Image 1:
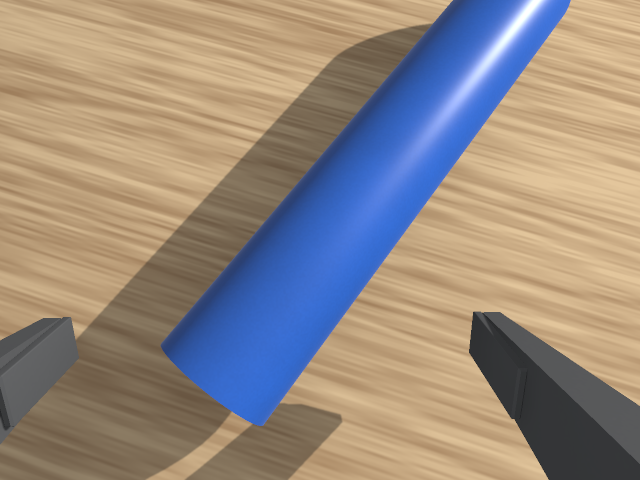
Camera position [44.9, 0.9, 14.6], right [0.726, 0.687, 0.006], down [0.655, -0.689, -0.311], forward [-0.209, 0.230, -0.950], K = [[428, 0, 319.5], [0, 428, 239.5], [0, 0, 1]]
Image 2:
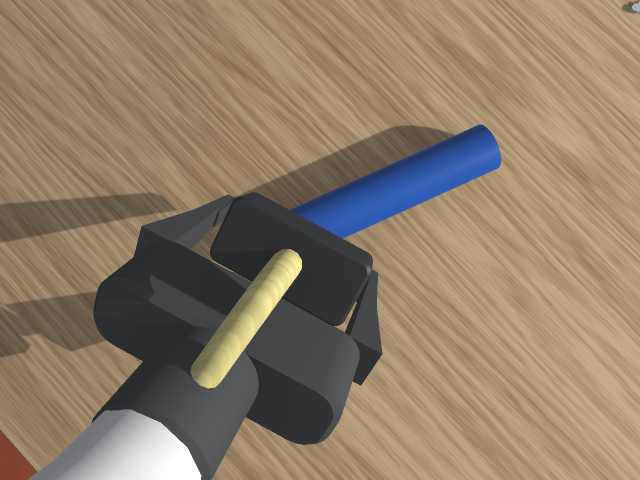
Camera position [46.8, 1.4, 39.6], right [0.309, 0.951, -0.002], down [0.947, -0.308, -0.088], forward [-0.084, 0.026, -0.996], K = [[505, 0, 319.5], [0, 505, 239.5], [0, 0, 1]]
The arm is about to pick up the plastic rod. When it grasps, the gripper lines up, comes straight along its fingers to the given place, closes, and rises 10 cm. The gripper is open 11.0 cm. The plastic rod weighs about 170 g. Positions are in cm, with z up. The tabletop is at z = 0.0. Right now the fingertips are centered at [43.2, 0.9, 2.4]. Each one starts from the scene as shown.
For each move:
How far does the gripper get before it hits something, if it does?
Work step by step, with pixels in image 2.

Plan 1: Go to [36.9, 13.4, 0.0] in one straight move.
Path of the gripper's tip: [299, 239] to [425, 119]
Height above the table: 2.4 cm to 0.0 cm
After 8.5 cm, a finger hits the plastic rod at [445, 191].
Answer: About 8.5 cm

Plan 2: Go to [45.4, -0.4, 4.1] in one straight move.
Path of the gripper's tip: [299, 239] to [290, 273]
Height above the table: 2.4 cm to 4.1 cm
Nothing is in the way.
Answer: All the way

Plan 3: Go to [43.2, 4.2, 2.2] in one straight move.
Path of the gripper's tip: [299, 239] to [342, 226]
Height above the table: 2.4 cm to 2.2 cm
Nothing is in the way.
Answer: All the way

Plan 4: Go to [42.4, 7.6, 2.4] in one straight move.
Path of the gripper's tip: [299, 239] to [382, 202]
Height above the table: 2.4 cm to 2.4 cm
Nothing is in the way.
Answer: All the way
